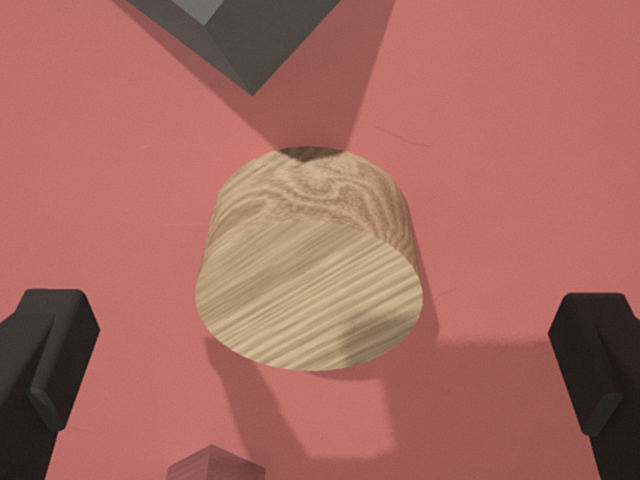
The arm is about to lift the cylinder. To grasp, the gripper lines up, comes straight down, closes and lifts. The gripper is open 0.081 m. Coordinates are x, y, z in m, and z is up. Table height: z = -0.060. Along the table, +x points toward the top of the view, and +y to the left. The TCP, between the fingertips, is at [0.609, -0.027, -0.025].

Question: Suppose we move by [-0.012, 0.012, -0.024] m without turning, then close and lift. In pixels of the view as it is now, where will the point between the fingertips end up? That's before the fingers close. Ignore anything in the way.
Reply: [267, 262]

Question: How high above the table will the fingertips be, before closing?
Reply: 0.012 m

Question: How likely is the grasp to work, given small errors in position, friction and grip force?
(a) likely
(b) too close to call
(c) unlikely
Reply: a
